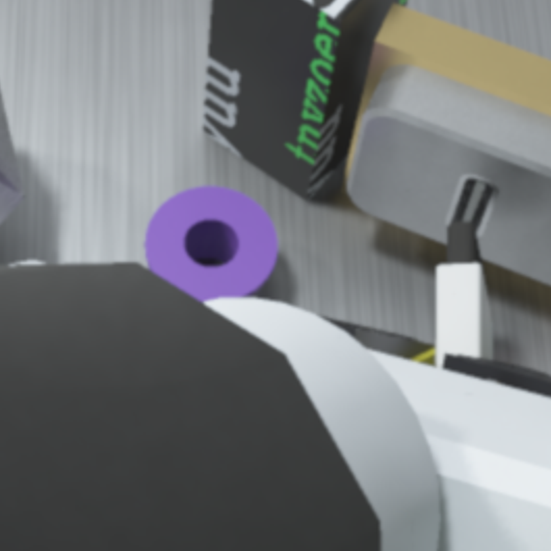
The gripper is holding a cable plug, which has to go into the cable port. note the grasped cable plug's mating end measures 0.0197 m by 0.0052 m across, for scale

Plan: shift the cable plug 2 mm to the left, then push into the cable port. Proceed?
No. Swing the cable plug's back end 19° to the left, pivoting on its tip. Roll it 16° clockwise, as seen from its back end. Then make that move, and guide it straight in.

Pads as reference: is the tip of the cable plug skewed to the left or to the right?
Left
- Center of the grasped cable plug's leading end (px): (465, 246)
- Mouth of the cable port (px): (471, 206)
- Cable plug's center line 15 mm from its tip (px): (465, 314)
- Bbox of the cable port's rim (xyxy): [450, 177, 493, 234]
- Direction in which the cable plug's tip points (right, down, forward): [0.10, -0.88, 0.47]
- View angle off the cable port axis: 58°
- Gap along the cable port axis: 9 mm
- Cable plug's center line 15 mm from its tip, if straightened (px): (439, 308)
